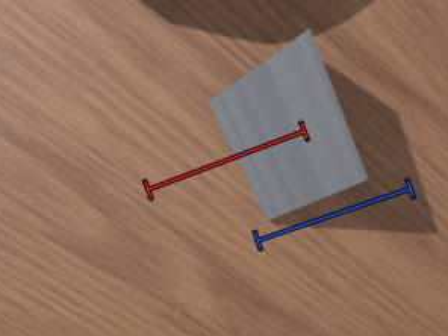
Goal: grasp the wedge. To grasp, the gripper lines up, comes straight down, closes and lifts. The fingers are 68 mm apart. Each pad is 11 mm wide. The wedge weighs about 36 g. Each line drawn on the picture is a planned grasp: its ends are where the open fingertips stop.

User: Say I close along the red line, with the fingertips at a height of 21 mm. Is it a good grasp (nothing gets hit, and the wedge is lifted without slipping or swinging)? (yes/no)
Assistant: no
